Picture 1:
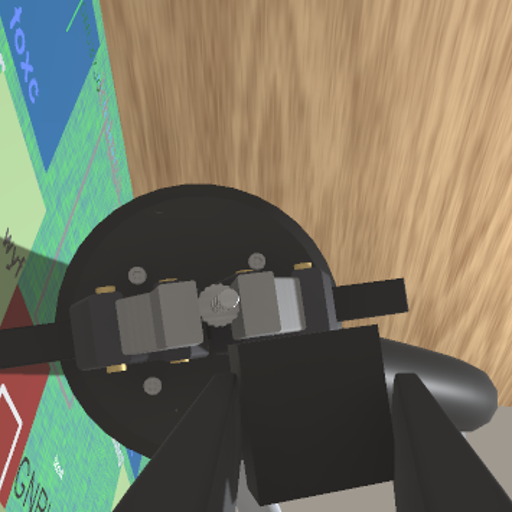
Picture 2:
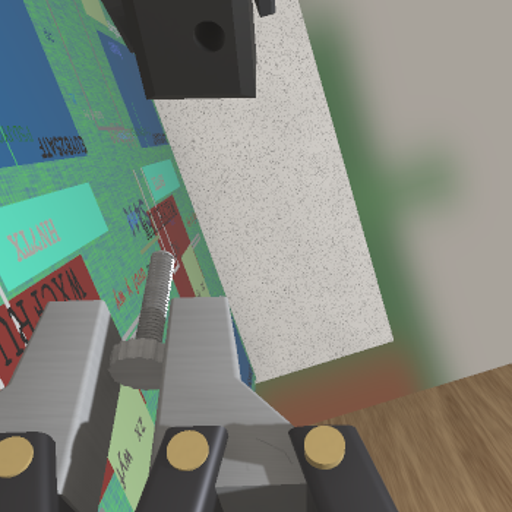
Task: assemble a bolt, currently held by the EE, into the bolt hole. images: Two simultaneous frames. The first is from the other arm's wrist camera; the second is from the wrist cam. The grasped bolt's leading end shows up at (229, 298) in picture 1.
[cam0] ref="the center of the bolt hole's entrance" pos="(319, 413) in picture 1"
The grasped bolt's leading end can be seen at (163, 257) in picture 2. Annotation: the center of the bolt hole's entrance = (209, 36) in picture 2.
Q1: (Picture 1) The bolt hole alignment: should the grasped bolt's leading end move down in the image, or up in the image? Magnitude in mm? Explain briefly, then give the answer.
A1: Leading end at (229, 298), bolt hole at (319, 413)
Gap along the axis ≈ 28.0 mm
Pushed straight in, it lands at (246, 284)
Its miss has a component of 128.6 px up in the image
Scale that way ≈ 6.3 px/mm
Offset = 128.6 / 6.3 = 20.4 mm
Final answer: Down, 20.4 mm
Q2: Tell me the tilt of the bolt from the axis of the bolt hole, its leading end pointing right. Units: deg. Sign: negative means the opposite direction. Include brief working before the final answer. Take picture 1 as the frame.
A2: Leading end at (229, 298)
20 mm back along its center line: (218, 305)
If it were straight, that would be at (220, 305)
The difference has a component of 2.0 px left
At about 4.5 px/mm, that's 2.0 / 4.5 = 0.4 mm
Its tail end leans asin(0.4 / 20) = 1° that way, so its leading end points right
Final answer: 1
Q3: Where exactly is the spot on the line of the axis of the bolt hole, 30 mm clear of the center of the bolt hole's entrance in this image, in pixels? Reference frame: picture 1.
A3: (286, 401)
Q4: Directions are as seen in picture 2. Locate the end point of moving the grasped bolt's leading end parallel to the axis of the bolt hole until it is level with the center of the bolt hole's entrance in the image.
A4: (178, 147)
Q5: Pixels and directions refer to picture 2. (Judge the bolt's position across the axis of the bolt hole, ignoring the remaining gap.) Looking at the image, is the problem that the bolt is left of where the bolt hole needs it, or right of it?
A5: It's left of it.
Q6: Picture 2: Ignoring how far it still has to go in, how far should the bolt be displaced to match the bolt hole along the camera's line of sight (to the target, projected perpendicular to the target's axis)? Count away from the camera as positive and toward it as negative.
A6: -23.4 mm
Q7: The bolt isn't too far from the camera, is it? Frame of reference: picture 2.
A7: Yes, it is.
